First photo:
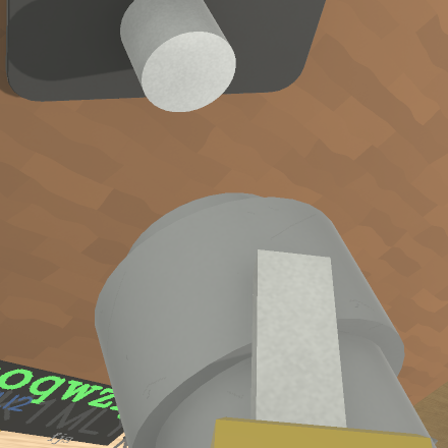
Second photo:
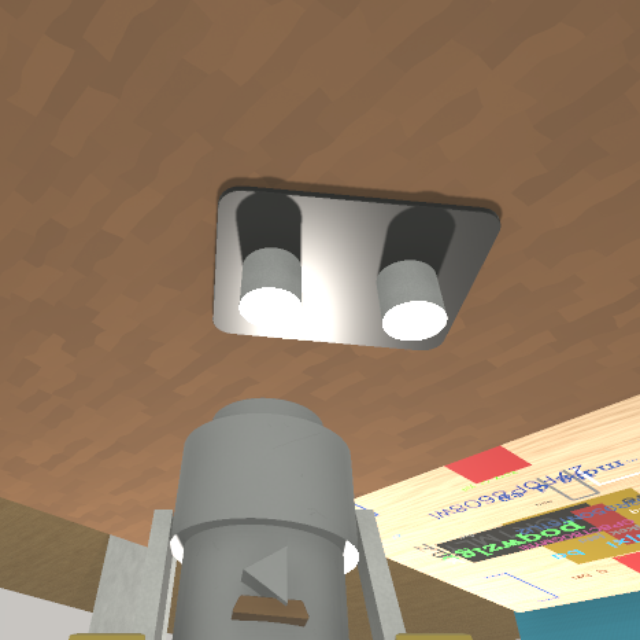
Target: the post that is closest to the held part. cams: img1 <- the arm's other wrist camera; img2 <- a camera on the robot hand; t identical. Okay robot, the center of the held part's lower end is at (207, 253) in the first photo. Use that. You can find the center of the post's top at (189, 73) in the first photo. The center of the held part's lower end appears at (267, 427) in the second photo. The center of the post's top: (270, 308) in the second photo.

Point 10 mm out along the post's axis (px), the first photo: (202, 97)
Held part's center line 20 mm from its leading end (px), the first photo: (243, 338)
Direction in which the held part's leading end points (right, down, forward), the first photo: [-0.37, -0.67, 0.64]
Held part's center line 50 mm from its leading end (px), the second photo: (260, 630)
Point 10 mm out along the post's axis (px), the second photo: (269, 329)
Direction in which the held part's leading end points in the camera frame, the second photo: [0.06, -0.67, 0.74]
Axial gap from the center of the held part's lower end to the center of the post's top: 57.1 mm
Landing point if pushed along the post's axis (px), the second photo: (272, 283)
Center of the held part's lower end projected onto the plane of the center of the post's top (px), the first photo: (132, 77)
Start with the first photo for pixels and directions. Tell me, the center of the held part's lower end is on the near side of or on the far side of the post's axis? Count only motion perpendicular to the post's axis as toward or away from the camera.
Near side
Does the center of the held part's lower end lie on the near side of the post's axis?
Yes
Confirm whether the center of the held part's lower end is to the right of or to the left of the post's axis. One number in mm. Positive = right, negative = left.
-13.2
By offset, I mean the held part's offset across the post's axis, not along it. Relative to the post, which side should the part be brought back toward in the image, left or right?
Right
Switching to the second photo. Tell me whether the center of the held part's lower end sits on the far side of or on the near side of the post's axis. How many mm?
Near side, 14.6 mm
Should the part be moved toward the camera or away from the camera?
away from the camera
